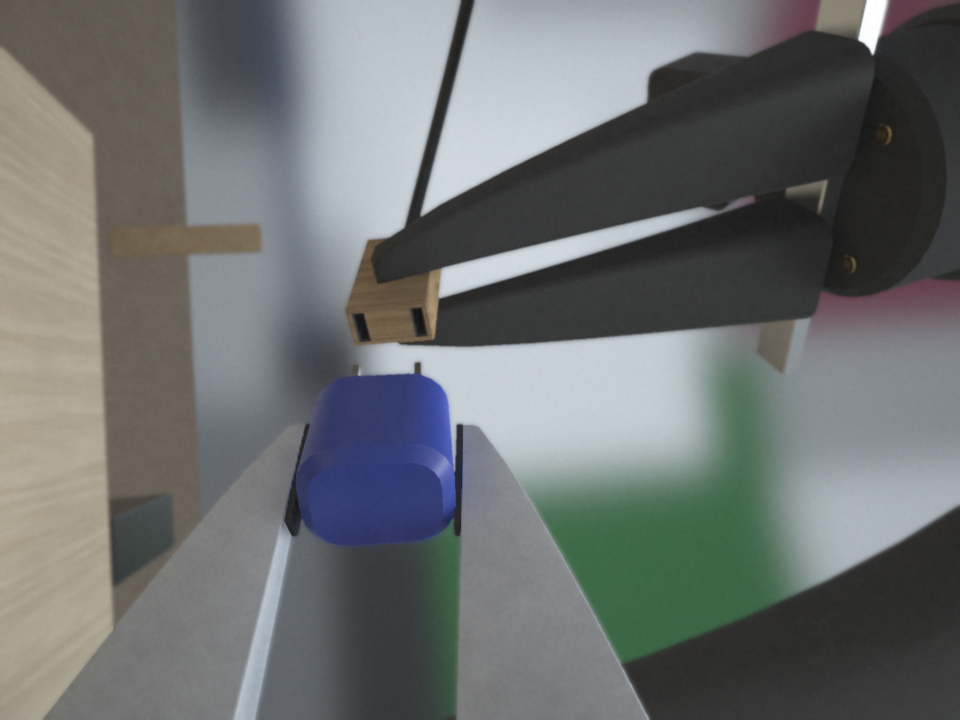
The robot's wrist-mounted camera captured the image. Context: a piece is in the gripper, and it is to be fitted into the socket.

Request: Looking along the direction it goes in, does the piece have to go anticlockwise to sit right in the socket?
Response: Yes
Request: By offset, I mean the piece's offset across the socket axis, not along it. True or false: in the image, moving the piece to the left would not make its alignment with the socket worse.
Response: True
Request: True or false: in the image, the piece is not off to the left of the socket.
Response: True
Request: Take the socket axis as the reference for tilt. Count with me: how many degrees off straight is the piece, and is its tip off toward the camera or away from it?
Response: 11 degrees, away from the camera.
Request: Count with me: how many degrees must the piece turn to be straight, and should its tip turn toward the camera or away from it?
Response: 11 degrees, toward the camera.
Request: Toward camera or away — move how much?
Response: 6 mm toward the camera.
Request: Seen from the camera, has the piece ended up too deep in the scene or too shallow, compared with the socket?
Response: Too deep
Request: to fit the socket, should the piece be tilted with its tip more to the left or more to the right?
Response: right
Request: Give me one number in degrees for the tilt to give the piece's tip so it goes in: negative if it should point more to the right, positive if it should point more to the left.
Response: -3°
